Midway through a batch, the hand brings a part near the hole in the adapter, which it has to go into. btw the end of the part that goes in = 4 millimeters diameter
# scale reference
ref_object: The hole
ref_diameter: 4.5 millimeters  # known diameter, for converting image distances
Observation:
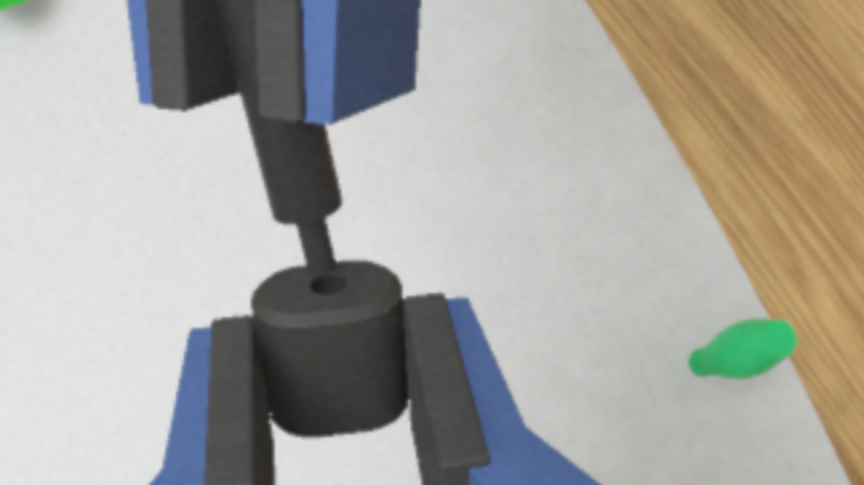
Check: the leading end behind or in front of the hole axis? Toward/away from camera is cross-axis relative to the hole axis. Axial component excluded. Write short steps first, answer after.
Leading end at (322, 267), hole at (328, 283)
Gap along the axis ≈ 1.0 mm
Pushed straight in, it lands at (322, 273)
Its miss has a component of 10.0 px away from the viewer
Scale that way ≈ 4.37 px/mm
Offset = 10.0 / 4.37 = 2.3 mm
Answer: behind
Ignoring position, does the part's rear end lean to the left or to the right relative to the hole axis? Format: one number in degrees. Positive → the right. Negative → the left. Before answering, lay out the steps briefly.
Leading end at (322, 267)
10 mm back along its center line: (305, 200)
If it were straight, that would be at (314, 202)
The difference has a component of 8.4 px to the left
At about 7.91 px/mm, that's 8.4 / 7.91 = 1.1 mm
Its rear end leans asin(1.1 / 10) = 6° that way, so its leading end points to the right
Answer: -6
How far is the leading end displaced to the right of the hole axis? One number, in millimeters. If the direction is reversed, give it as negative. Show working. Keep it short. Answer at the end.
Leading end at (322, 267), hole at (328, 283)
Gap along the axis ≈ 1.0 mm
Pushed straight in, it lands at (322, 273)
Its miss has a component of 4.1 px to the left
Scale that way ≈ 7.63 px/mm
Offset = 4.1 / 7.63 = 0.5 mm
Answer: -0.5
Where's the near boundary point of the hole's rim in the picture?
(329, 293)
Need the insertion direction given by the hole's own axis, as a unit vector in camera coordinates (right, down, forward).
[0.11, 0.83, 0.55]
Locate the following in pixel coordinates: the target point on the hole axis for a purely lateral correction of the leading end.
(327, 277)
